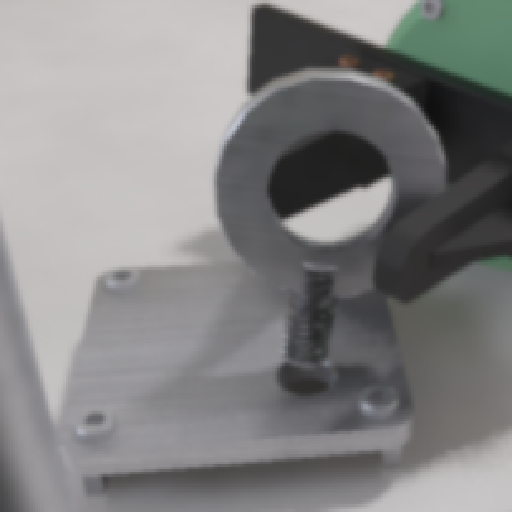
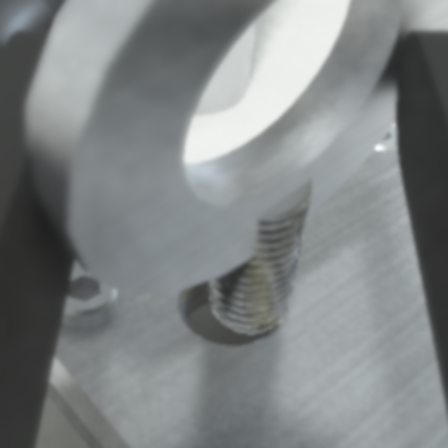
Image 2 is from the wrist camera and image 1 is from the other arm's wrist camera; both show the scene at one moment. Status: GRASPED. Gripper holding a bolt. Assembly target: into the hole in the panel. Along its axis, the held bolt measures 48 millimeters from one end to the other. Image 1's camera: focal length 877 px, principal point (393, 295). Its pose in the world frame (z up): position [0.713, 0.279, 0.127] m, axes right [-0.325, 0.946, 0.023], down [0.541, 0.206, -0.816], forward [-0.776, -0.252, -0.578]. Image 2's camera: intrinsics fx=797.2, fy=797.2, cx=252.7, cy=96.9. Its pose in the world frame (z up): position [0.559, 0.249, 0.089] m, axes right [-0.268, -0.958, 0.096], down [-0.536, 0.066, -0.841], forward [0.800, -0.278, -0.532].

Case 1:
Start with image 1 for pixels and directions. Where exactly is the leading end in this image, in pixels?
(304, 356)
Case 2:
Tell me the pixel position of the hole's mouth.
(306, 375)
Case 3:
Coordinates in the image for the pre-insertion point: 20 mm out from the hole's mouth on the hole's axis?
(302, 276)
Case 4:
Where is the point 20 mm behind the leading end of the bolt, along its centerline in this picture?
(321, 247)
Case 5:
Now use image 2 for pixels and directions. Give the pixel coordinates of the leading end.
(249, 297)
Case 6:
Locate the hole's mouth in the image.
(231, 304)
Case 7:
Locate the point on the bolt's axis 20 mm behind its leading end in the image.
(265, 163)
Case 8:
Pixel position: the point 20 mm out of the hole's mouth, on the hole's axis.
(250, 137)
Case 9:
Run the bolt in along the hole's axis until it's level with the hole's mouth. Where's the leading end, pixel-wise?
(246, 315)
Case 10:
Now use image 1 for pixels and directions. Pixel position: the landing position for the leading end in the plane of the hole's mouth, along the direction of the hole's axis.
(304, 367)
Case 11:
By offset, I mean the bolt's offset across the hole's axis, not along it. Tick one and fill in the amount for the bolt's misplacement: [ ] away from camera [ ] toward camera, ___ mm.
Away from camera, 2.0 mm
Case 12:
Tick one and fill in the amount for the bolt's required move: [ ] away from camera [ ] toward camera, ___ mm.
Toward camera, 2.0 mm
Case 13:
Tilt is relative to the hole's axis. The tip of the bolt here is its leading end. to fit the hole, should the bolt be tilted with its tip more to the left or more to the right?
right
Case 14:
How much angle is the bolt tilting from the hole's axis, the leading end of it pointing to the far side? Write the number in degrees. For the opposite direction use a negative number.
-9
